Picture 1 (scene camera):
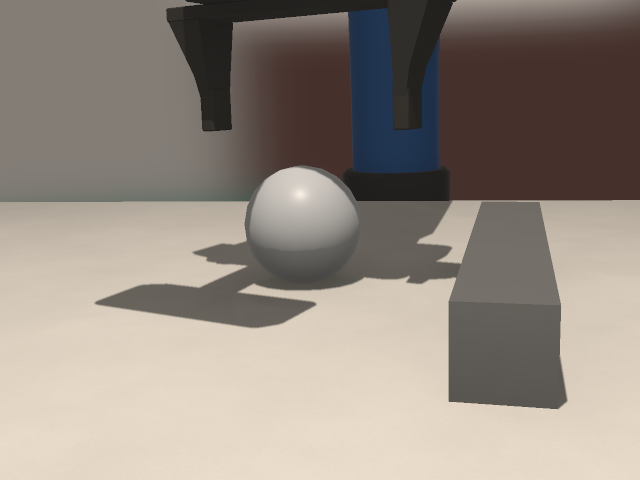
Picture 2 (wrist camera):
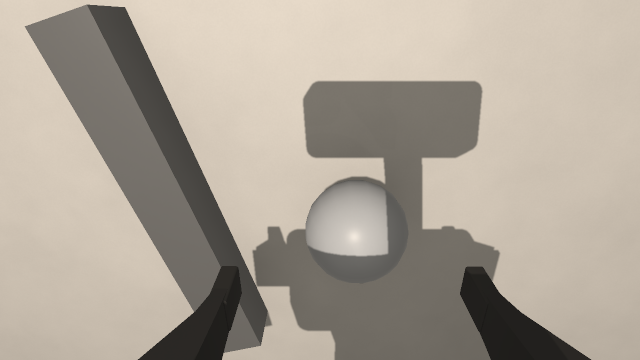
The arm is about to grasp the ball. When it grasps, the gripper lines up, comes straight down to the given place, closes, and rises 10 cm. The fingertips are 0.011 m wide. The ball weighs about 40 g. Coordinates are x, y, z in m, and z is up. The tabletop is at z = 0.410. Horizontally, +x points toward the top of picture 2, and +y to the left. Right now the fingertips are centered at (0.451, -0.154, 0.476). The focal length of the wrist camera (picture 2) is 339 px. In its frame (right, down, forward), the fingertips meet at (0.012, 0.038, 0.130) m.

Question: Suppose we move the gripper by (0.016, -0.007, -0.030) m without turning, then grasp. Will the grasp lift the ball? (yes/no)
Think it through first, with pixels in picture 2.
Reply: Open fingertips: (268, 206) and (459, 206)
Their height above the table: 0.036 m
Way in: clear.
The fingers overlap it by 0.010 m from their tips.
They meet a corner or a slope.
That's too steep for friction to hold.
Answer: no
